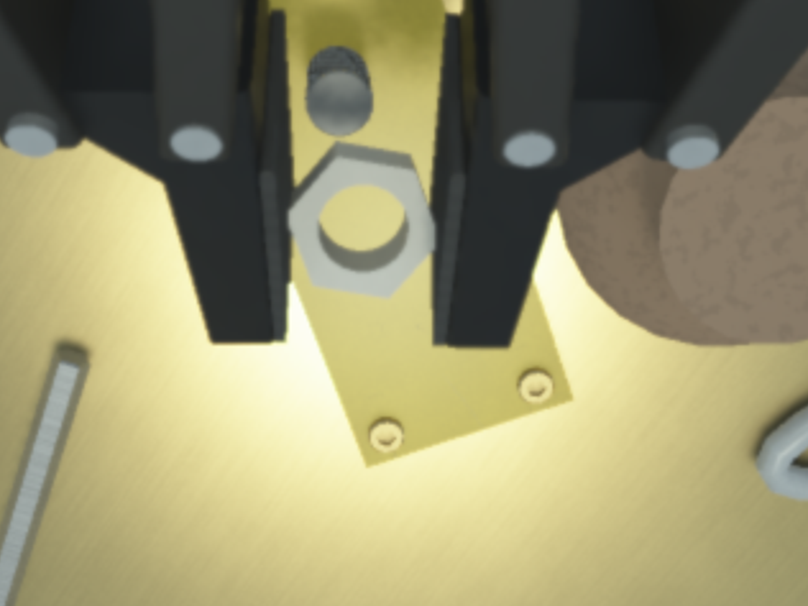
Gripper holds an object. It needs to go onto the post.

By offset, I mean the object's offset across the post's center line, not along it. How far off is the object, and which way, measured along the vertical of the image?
6 mm toward the bottom
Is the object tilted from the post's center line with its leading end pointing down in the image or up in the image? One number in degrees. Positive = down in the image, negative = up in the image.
2
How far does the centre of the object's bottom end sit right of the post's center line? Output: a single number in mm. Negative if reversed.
2
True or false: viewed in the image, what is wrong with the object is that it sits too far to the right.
True
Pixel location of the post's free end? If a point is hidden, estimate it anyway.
[339, 104]
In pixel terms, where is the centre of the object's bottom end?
[361, 209]
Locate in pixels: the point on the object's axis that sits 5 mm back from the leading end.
[362, 220]
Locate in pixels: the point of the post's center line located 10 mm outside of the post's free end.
[340, 121]
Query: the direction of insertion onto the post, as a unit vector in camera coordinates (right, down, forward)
[-0.04, -0.35, 0.94]
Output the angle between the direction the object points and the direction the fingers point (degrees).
52
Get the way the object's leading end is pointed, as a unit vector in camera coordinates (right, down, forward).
[-0.04, -0.33, 0.94]
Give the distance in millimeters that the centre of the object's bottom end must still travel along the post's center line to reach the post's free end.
Hard to tell when looking along the axis: about 24 to 44 mm. A side view would settle it.
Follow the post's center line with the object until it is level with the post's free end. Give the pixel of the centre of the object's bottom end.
[355, 146]
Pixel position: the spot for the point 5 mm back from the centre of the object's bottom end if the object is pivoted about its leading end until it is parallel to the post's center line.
[362, 221]
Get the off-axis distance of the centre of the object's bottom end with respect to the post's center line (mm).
7
